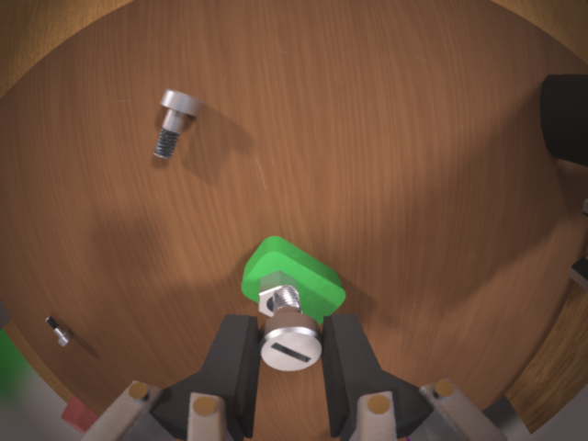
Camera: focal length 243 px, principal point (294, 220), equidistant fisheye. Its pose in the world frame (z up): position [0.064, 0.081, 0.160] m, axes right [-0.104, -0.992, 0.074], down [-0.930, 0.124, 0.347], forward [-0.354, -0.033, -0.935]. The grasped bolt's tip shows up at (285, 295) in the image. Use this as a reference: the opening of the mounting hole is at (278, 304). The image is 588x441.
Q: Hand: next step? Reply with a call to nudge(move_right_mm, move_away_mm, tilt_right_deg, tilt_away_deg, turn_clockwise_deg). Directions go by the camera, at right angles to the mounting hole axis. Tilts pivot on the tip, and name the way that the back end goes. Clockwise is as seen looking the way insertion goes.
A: nudge(-3.3, 13.8, -1, 3, 0)
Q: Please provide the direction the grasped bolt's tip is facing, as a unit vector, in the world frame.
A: [-0.06, 0.02, -1.00]
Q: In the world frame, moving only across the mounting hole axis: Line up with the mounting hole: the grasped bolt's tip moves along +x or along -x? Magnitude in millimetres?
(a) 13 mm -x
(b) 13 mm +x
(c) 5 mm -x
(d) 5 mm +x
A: a
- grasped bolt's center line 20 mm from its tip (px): (289, 330)
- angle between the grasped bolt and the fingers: 5°
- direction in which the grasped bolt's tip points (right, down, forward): [-0.08, -0.29, 0.95]
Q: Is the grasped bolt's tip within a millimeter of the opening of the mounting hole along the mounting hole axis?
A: no
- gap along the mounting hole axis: 11 mm
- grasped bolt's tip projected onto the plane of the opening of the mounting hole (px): (284, 279)
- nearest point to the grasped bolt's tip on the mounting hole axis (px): (278, 321)
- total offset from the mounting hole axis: 14 mm
